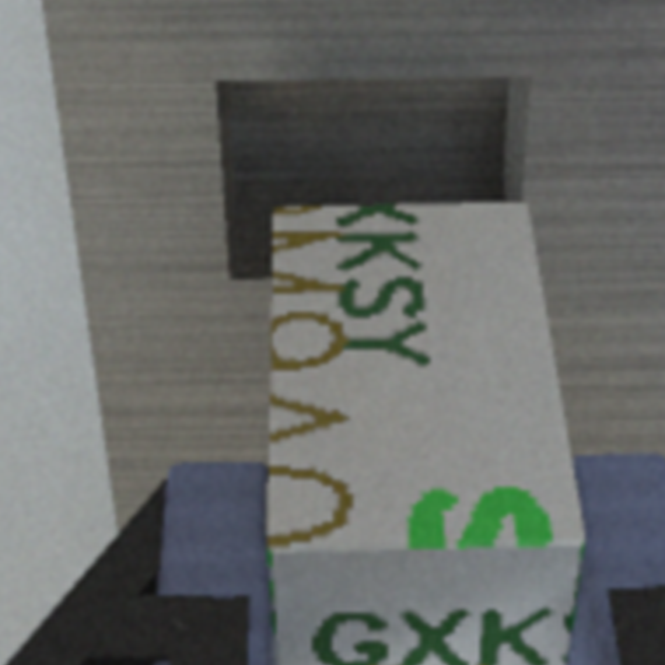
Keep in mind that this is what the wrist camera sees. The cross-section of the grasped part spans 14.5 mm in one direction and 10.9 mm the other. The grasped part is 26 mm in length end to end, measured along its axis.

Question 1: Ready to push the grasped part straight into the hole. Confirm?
Yes. It's lined up and straight, so guide it straight in.

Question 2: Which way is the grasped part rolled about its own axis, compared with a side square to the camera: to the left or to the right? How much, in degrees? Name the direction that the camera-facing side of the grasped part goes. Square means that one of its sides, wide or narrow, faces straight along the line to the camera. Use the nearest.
right, 3.8°

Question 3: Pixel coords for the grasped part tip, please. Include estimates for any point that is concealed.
[399, 276]

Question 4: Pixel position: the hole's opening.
[373, 182]

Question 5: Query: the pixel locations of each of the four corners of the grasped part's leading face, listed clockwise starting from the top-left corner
[274, 205], [526, 200], [515, 342], [280, 346]

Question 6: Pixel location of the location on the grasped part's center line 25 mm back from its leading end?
[422, 607]

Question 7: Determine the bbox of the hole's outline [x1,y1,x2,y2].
[215, 76, 531, 279]

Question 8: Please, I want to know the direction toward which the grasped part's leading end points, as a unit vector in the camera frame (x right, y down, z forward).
[-0.01, -0.64, 0.77]

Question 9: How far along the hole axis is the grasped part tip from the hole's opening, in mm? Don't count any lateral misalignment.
9.8 mm

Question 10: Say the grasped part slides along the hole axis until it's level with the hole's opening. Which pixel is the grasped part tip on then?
[393, 178]
